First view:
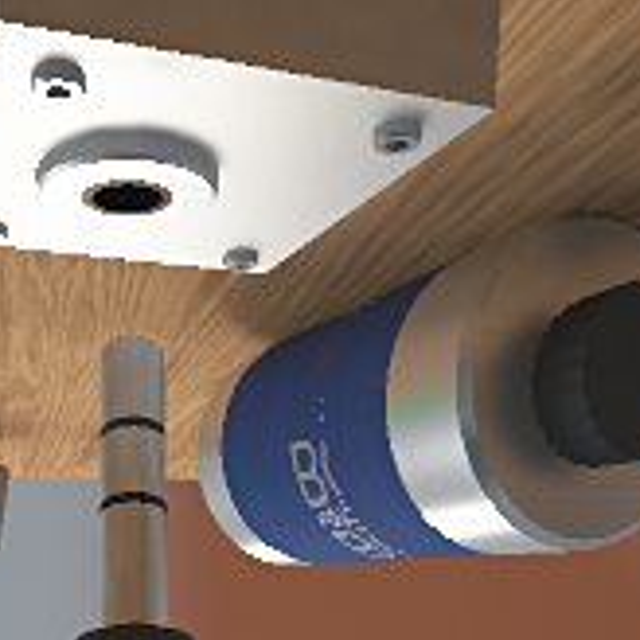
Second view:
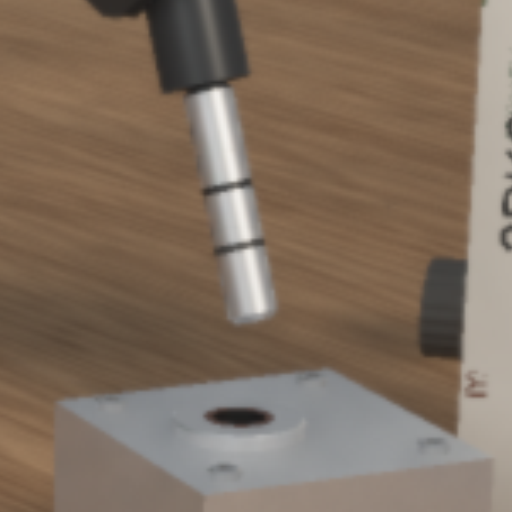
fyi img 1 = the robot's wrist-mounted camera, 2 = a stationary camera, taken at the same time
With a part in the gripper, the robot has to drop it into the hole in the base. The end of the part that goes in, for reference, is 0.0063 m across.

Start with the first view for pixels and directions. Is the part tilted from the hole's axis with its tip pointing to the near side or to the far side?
Far side
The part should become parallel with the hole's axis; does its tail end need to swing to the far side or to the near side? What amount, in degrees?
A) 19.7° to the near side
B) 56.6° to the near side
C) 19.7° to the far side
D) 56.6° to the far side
C
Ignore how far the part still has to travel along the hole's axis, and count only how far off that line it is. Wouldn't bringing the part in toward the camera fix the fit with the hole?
Yes
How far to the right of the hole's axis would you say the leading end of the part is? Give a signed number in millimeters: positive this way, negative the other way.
0.4
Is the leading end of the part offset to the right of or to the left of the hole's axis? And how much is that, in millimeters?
0.4 mm right
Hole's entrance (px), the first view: (127, 198)
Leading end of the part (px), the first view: (132, 347)
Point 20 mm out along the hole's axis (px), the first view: (127, 421)
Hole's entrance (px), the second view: (239, 417)
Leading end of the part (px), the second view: (254, 321)
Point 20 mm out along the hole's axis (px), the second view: (244, 263)
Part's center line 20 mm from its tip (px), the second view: (222, 163)
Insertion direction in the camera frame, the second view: [0.00, 0.92, 0.39]
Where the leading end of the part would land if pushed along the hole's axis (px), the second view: (250, 419)
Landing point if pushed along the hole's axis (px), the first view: (131, 205)
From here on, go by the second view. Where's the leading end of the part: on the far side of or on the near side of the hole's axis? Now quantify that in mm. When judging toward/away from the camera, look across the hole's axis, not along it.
0.9 mm to the near side
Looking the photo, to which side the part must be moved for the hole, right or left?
Left
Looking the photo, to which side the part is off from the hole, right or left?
Right
